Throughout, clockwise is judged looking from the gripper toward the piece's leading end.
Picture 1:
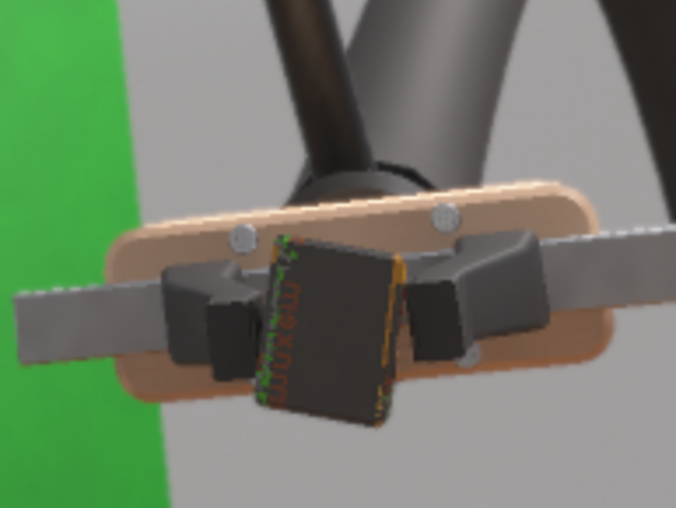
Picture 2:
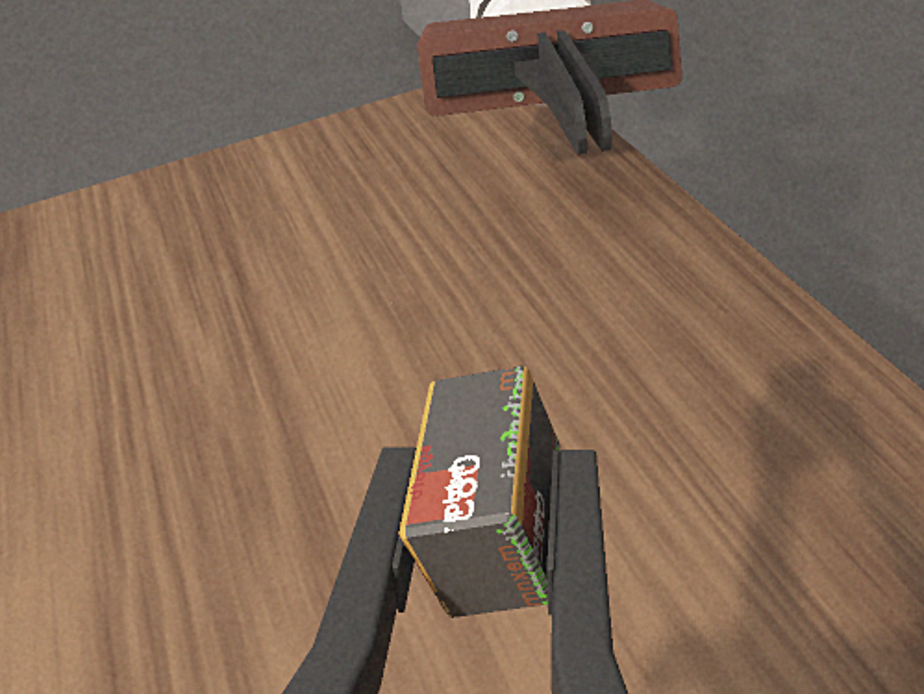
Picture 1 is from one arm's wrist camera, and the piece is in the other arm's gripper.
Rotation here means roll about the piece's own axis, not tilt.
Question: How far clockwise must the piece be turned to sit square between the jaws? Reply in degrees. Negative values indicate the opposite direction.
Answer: 15.0
